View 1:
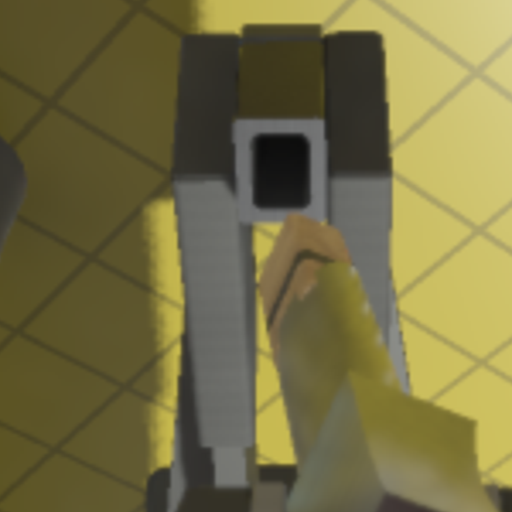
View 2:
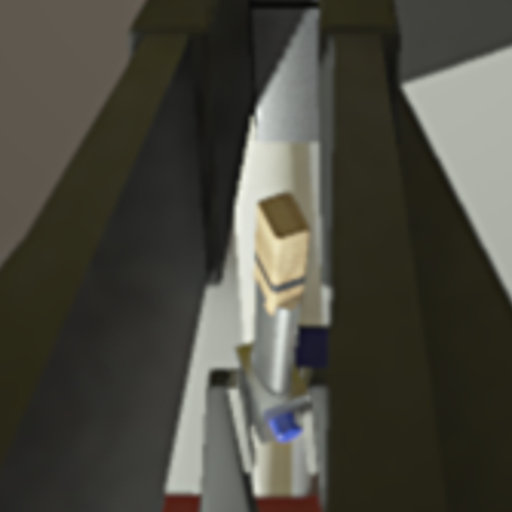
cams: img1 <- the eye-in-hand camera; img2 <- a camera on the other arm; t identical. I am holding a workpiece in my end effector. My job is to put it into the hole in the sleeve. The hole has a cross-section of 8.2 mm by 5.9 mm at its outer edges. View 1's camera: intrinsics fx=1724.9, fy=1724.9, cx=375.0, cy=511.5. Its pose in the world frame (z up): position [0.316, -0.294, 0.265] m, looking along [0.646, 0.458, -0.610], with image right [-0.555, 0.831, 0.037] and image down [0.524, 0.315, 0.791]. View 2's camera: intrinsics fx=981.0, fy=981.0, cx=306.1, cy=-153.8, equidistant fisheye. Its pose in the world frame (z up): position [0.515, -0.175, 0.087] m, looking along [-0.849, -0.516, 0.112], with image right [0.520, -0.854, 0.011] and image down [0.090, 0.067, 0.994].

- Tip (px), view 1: (299, 259)
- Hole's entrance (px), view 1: (280, 172)
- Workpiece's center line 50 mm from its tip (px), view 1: (363, 483)
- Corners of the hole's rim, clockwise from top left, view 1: (249, 133), (309, 132), (311, 209), (252, 210)
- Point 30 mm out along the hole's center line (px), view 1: (277, 329)
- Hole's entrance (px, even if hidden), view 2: (292, 115)
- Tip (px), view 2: (283, 214)
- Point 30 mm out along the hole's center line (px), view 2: (299, 273)
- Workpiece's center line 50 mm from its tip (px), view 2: (271, 367)
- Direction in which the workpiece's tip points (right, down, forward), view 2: [0.06, -0.83, -0.56]
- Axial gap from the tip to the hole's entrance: 17.9 mm
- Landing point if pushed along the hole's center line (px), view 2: (278, 115)
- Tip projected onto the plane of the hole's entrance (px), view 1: (299, 171)
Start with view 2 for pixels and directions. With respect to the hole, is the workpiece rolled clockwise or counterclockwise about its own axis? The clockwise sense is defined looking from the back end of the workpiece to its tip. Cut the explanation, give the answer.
Clockwise
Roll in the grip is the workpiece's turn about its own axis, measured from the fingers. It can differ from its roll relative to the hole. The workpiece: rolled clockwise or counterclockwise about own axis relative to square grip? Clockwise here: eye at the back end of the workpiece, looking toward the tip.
Clockwise
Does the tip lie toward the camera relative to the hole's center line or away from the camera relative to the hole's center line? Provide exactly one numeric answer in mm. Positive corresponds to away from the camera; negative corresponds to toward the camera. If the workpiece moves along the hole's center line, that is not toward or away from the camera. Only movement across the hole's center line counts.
0.2
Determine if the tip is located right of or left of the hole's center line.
Left
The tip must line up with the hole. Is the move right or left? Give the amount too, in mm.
Right, 1.8 mm
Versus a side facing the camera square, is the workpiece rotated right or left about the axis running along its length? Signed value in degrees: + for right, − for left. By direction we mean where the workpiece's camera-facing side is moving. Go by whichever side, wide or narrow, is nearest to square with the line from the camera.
26.5
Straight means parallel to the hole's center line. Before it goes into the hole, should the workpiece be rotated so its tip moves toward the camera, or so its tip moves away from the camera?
It should be rotated so its tip moves away from the camera.
